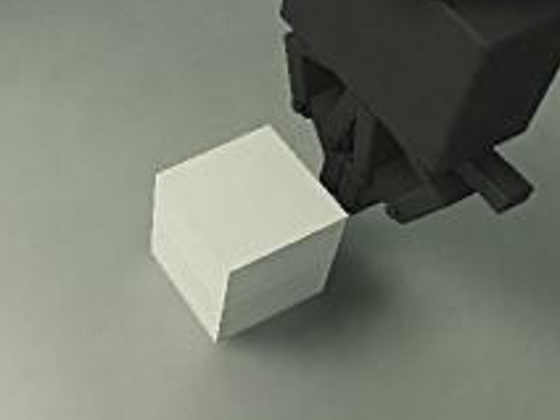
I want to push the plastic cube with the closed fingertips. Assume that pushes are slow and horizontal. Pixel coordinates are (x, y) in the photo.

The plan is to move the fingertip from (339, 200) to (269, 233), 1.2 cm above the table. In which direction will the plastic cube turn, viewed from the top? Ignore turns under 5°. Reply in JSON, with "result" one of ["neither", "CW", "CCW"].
{"result": "neither"}
